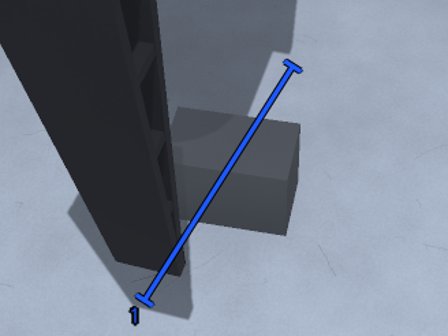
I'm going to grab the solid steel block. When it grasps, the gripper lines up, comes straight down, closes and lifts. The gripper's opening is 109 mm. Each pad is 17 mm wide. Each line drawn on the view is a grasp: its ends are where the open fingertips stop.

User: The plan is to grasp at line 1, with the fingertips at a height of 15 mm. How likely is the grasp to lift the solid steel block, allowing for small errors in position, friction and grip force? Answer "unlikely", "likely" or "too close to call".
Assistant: likely
